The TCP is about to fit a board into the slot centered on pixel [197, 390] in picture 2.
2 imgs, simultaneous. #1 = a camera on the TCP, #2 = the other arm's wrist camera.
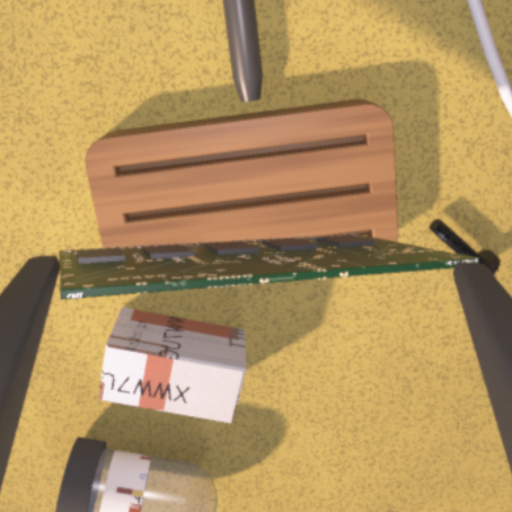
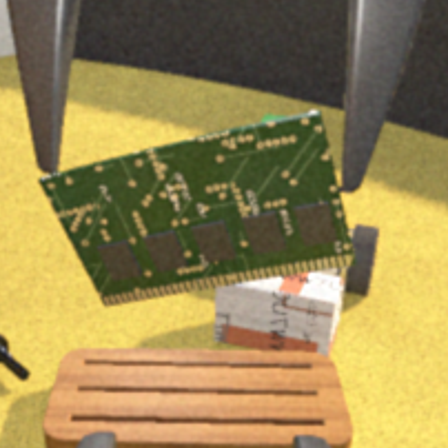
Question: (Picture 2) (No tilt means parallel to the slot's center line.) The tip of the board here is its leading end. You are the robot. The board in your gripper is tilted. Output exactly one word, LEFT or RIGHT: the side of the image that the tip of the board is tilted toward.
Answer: RIGHT
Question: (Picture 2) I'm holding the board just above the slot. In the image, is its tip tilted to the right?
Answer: Yes
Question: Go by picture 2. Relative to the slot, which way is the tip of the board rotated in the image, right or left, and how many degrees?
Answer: Right, 19 degrees
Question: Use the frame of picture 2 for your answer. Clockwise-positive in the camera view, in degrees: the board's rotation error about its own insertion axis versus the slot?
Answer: 8°
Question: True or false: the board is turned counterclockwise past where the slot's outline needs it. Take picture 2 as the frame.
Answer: False
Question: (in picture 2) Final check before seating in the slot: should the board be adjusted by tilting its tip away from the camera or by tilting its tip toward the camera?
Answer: It should be adjusted by tilting its tip 12° toward the camera.
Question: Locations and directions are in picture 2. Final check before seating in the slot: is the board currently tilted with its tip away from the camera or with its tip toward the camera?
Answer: It is tilted with its tip 12° away from the camera.
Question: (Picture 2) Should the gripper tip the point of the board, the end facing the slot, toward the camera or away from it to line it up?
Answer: Toward the camera
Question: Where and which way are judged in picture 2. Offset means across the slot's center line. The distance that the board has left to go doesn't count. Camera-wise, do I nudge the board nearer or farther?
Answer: farther
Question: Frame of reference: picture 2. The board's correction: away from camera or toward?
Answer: Away from the camera.
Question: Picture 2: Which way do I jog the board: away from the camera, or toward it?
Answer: away
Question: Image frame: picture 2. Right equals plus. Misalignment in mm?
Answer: 7 mm
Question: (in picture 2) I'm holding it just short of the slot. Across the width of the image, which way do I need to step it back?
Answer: To the left.
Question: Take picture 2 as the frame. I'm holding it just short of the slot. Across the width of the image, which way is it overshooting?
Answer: To the right.
